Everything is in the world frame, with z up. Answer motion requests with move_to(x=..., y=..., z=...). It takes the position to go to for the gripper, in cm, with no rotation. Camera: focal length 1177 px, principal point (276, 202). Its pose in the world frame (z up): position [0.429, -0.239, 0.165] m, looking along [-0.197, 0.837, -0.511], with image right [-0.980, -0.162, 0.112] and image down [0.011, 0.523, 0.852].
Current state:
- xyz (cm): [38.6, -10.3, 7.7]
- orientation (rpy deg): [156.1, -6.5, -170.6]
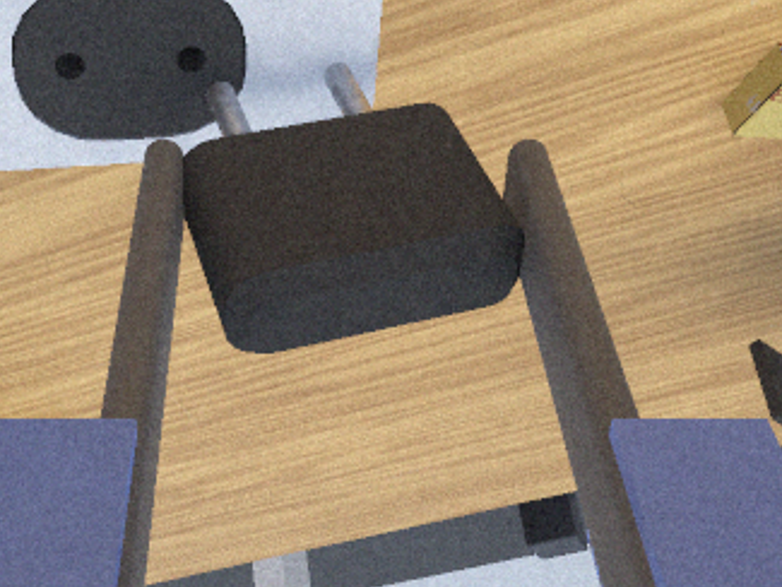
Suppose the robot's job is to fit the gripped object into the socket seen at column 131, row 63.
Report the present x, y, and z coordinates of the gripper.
[38.6, -10.3, 7.7]

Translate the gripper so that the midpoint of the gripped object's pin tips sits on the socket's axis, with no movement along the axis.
move_to(x=40.9, y=-10.2, z=7.7)
